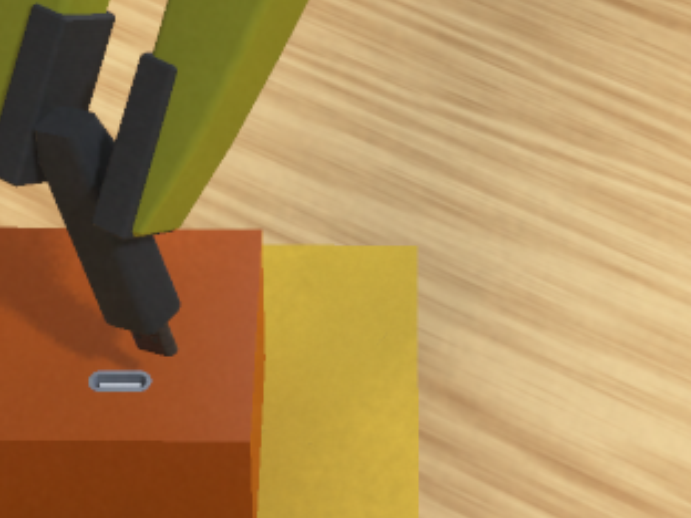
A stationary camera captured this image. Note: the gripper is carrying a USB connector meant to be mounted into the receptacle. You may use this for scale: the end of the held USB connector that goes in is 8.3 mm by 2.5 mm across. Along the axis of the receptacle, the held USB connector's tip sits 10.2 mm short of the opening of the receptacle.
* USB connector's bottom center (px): [158, 349]
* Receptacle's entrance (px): [119, 381]
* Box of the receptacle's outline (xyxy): [93, 374, 146, 388]
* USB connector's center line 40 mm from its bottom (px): [75, 147]
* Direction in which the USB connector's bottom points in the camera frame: [0.27, 0.85, 0.44]
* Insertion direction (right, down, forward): [-0.03, 0.78, 0.62]
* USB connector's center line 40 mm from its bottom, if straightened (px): [147, 172]
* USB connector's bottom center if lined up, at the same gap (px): [116, 339]
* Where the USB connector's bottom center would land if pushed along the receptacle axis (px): [160, 391]
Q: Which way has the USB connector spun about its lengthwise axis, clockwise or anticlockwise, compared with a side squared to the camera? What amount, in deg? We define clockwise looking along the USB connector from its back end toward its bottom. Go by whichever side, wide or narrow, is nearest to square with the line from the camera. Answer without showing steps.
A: Anticlockwise, 36°
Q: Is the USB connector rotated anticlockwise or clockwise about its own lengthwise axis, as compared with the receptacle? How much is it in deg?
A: Clockwise, 35°
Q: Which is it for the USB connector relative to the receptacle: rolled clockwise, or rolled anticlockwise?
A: Clockwise
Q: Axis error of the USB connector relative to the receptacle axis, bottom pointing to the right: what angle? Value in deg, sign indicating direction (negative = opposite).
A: 15
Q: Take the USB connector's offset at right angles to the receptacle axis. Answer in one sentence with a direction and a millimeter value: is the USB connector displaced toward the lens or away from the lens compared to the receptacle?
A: It is displaced 3 mm toward the lens.
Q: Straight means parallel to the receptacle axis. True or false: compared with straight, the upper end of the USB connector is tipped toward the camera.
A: False
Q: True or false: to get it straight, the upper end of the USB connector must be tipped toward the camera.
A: True
